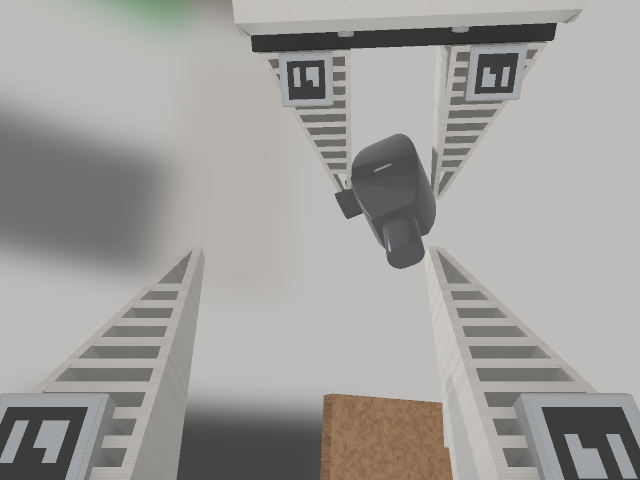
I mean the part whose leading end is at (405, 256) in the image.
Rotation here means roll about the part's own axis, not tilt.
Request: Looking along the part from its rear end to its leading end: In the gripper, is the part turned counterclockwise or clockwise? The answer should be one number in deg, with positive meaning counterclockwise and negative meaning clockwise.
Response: -23.8
